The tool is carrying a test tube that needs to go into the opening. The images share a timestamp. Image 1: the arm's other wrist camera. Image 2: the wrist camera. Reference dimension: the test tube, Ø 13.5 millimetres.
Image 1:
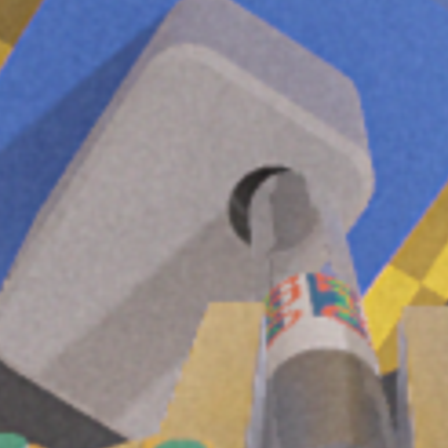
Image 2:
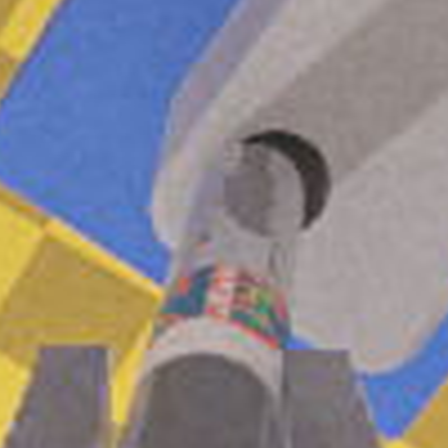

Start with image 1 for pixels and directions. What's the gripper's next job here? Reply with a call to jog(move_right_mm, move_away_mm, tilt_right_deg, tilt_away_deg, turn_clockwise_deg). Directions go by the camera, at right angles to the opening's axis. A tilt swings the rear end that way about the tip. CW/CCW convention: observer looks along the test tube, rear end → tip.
jog(-3.2, 0.6, -2, 0, 0)
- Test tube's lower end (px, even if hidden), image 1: (293, 211)
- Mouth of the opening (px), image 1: (273, 209)
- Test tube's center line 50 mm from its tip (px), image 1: (311, 327)
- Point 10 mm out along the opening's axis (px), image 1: (272, 228)
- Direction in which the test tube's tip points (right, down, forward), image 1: [-0.08, -0.32, 0.94]
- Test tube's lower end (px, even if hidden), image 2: (249, 193)
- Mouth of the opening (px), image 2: (274, 184)
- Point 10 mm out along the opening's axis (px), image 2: (274, 206)
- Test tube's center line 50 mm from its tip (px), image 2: (221, 331)
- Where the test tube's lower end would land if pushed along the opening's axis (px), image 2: (249, 187)
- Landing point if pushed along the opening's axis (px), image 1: (293, 206)
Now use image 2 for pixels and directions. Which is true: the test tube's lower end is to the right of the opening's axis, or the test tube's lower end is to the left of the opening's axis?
Left
